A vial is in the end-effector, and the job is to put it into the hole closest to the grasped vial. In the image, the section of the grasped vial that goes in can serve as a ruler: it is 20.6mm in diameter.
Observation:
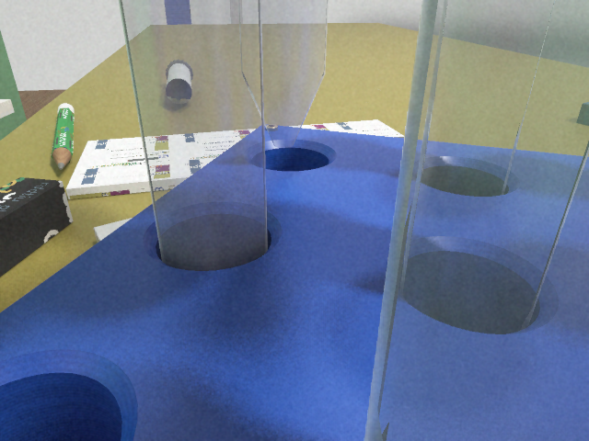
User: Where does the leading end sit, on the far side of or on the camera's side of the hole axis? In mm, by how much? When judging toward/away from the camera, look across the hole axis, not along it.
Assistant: 5.5 mm to the camera's side
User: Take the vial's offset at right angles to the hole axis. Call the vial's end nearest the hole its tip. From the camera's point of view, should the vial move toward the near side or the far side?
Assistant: Toward the far side.
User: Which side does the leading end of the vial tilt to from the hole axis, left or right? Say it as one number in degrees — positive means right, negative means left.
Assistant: 0
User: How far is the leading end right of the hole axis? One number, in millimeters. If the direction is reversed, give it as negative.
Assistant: -1.8
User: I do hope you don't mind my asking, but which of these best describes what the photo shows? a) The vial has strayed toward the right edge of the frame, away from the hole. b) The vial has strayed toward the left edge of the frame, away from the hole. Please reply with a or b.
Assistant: b
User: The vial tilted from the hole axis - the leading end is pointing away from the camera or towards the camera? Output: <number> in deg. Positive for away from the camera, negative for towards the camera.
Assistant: 0
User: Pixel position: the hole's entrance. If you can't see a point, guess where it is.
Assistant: (290, 153)
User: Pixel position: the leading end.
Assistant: (283, 144)
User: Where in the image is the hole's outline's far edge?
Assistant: (289, 141)
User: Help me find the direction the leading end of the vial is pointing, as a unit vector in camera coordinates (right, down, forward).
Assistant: [-0.01, 0.88, 0.47]
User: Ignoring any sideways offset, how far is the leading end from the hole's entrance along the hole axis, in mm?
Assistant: 4.5 mm
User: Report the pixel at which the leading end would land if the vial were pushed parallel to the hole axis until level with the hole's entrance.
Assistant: (283, 160)
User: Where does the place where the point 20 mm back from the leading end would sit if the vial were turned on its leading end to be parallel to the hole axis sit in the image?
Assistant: (283, 66)
